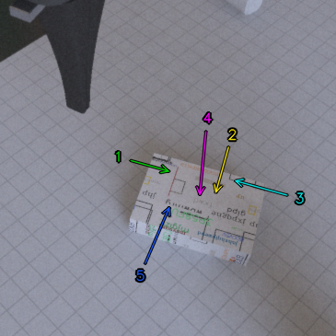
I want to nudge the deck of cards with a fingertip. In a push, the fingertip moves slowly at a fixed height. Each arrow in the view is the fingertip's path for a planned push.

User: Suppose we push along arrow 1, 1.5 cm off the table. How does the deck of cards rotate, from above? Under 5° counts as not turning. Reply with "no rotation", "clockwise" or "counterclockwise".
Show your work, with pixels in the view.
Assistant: The push goes from (130, 160) to (168, 171).
In the view, it goes mostly right.
The center of mass is at (197, 207). Projected to the push's height, it's at (198, 203).
The push's line passes above the center of mass.
Pushing right, above the center of mass, turns it clockwise.
Answer: clockwise
